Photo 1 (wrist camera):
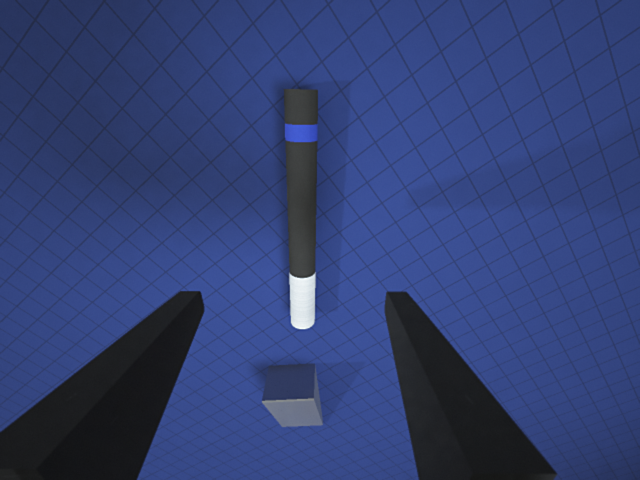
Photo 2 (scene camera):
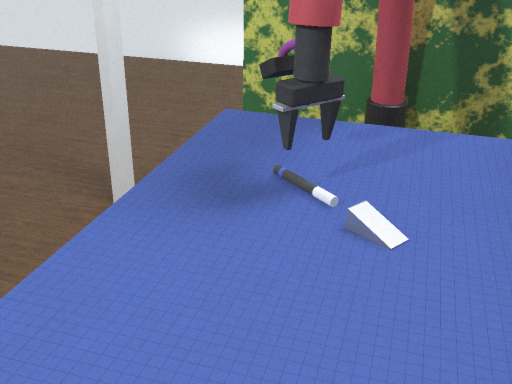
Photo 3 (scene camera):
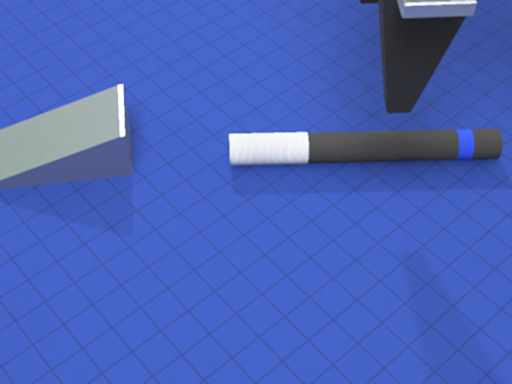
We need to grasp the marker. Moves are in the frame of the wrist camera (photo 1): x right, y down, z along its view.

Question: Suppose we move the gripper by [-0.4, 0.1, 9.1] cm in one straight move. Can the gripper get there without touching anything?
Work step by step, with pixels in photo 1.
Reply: Path of the gripper's tip: [293, 300] to [299, 273]
Height above the table: 7.4 cm to -0.7 cm
After 8.5 cm, a finger hits the table at [350, 280].
Answer: No.

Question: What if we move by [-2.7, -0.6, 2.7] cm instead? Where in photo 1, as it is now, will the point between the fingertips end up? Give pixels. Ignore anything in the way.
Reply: [241, 275]

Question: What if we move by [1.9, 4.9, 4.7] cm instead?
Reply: [337, 373]

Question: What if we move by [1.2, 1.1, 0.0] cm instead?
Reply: [324, 330]

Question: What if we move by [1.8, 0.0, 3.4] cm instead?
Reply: [336, 285]
